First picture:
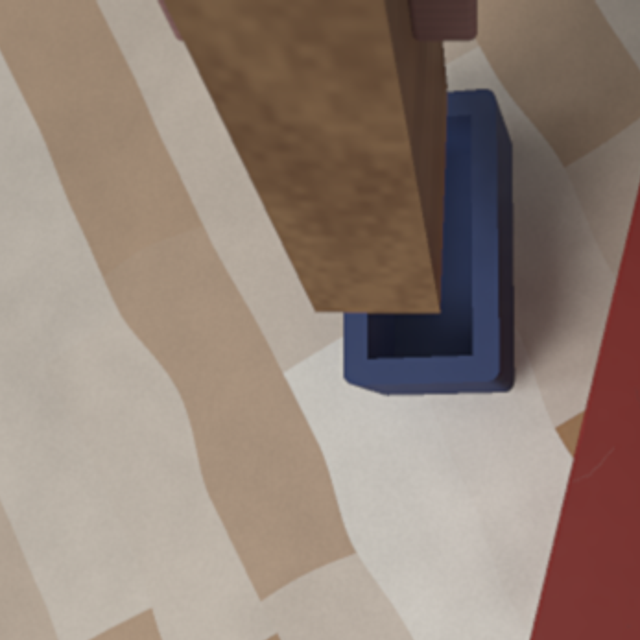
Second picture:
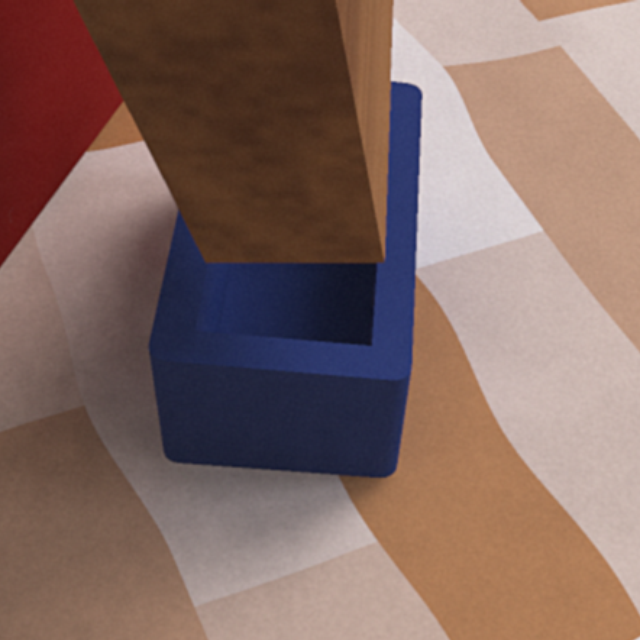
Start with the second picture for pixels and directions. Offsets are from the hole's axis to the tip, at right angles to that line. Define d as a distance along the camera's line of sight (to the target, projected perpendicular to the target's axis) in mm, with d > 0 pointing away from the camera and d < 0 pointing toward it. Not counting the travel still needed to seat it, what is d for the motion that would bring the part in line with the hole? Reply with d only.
1
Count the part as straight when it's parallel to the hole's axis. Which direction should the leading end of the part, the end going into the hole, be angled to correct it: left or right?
left
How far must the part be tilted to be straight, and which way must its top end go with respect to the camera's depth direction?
17 degrees, top end away from the camera
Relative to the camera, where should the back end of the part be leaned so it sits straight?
Away from the camera
